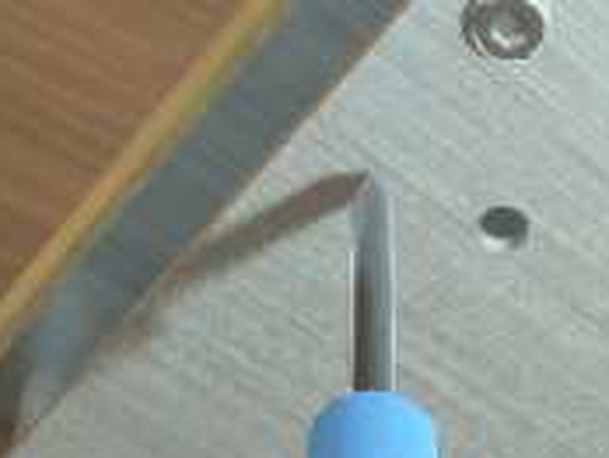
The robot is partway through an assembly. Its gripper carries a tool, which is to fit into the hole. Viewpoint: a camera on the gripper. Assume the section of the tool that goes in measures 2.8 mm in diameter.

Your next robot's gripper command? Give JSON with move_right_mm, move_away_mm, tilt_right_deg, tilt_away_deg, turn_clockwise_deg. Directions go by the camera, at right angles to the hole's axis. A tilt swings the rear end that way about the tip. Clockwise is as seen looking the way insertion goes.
{"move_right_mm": 9.1, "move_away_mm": 4.3, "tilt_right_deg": -2, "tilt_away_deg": 2, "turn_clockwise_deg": 0}
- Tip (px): (372, 174)
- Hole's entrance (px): (502, 229)
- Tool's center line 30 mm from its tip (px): (372, 445)
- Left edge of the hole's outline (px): (475, 228)
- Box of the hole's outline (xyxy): [475, 206, 529, 252]
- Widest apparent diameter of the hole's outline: 53 px
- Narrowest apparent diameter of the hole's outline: 46 px
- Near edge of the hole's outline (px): (503, 206)
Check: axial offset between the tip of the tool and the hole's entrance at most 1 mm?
Yes
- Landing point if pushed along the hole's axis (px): (372, 173)
